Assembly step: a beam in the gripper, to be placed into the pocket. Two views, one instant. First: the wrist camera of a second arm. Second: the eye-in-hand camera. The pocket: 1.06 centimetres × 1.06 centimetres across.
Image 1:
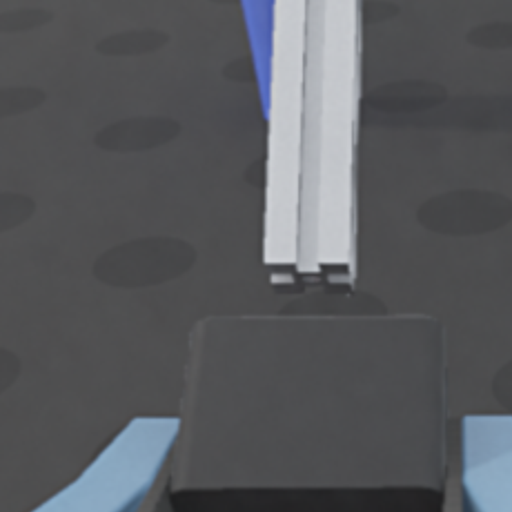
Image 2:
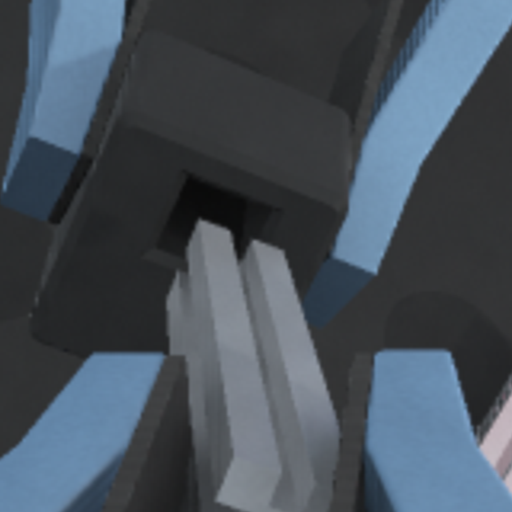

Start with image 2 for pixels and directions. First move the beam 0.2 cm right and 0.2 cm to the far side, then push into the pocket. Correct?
No. That move goes the wrong way. Tilt the beam's back end 4 deg left and 17 deg to the far side, pivoting on its leading end. Move the beam 0.2 cm left and 0.2 cm to the far side. Then slide it straight in.

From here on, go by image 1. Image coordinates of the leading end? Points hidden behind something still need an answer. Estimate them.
(310,278)

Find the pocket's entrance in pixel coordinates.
(319,365)

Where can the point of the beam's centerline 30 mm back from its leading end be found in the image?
(317,60)

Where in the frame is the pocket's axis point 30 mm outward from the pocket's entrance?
(331,182)

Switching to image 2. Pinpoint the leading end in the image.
(224,275)

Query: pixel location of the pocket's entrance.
(212,233)

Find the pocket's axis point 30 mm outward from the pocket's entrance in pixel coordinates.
(191,378)

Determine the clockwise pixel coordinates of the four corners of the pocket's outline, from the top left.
(186,180), (271,215), (237,285), (153,252)

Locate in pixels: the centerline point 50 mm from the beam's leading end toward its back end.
(251,421)

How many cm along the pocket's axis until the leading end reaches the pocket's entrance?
1.2 cm

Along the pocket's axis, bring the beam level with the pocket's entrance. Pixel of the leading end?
(231,223)

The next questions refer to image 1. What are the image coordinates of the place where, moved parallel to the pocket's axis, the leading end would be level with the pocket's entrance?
(304,354)

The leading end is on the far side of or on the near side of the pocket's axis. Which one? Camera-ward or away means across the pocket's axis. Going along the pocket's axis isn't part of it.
Near side

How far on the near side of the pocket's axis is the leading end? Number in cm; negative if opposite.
0.2
